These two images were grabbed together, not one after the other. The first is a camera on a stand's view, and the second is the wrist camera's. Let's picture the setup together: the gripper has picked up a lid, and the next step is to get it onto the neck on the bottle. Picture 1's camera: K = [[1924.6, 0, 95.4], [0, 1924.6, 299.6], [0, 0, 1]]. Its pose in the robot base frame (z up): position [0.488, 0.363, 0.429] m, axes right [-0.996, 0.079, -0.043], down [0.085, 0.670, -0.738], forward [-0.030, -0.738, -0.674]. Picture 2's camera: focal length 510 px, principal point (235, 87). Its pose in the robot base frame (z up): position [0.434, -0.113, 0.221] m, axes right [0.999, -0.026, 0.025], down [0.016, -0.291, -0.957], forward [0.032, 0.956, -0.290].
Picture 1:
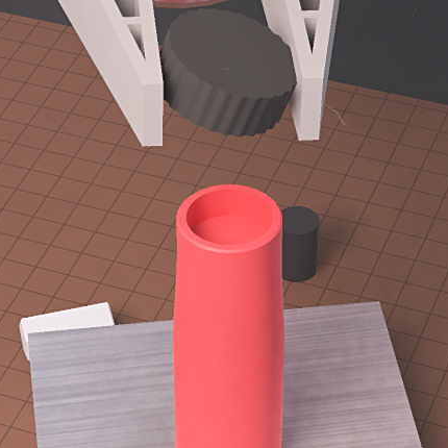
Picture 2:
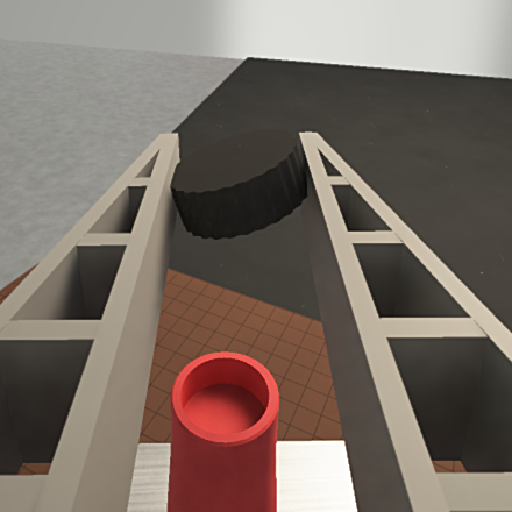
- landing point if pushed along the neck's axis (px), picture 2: (240, 358)
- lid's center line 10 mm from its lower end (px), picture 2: (233, 163)
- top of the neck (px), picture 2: (224, 392)
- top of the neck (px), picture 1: (229, 216)
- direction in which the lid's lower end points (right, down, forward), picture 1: [-0.29, 0.68, 0.67]
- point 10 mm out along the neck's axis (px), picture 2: (225, 360)
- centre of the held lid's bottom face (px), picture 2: (246, 200)
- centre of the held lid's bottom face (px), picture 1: (217, 90)

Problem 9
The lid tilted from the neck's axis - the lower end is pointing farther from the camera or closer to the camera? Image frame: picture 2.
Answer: closer

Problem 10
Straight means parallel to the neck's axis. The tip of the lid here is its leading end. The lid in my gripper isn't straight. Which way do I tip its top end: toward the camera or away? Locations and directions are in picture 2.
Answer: Toward the camera.
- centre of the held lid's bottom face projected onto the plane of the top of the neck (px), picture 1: (217, 245)

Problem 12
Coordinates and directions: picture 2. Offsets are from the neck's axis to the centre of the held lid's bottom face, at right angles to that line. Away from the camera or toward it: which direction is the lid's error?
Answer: Away from the camera.

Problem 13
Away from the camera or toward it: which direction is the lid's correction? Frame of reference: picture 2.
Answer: Toward the camera.

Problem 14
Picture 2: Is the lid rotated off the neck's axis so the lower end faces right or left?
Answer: right

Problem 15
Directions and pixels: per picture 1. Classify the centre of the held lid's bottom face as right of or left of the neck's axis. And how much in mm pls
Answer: left, 2.9 mm
